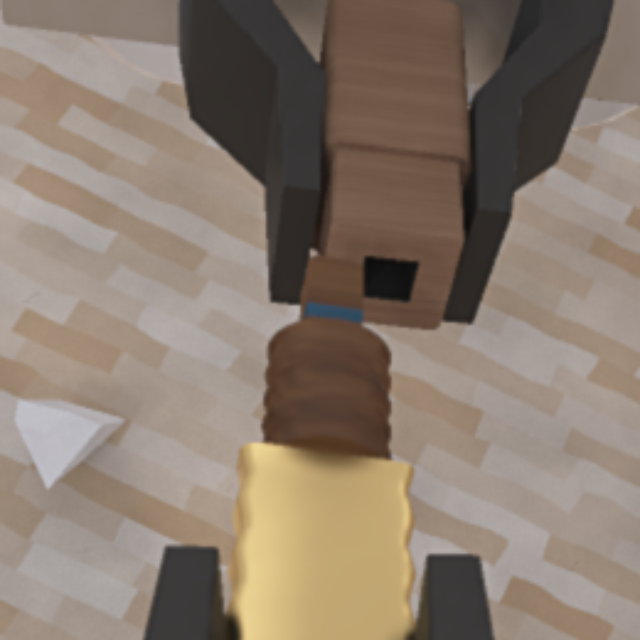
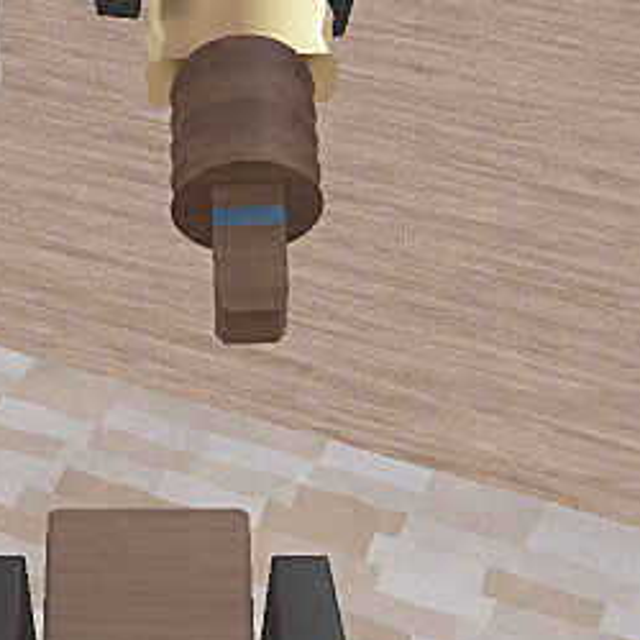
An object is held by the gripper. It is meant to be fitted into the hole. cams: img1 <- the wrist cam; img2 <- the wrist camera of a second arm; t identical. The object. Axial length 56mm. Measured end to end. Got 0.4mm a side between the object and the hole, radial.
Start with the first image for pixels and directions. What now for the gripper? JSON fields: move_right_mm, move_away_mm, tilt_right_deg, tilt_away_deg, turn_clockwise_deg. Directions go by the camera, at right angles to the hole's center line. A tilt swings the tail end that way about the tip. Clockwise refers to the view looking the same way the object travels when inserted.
{"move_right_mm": 6.6, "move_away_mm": 14.0, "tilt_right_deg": 0, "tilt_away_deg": 0, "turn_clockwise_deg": -3}

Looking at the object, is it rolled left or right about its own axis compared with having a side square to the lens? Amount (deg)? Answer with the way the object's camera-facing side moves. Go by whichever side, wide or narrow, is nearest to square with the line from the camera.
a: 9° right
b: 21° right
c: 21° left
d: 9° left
a
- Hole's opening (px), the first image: (387, 279)
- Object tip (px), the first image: (331, 272)
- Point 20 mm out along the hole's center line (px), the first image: (388, 398)
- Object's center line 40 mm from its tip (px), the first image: (322, 570)
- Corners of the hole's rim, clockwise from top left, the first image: (365, 256), (419, 262), (409, 302), (357, 296)
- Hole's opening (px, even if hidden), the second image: (148, 553)
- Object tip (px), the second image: (251, 327)
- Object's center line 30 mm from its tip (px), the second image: (240, 65)
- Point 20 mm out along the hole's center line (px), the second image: (148, 364)
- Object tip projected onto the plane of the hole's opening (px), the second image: (258, 474)
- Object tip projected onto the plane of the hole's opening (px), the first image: (334, 188)

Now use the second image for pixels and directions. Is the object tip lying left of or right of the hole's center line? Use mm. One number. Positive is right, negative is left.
+9.1

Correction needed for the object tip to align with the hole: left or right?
Left
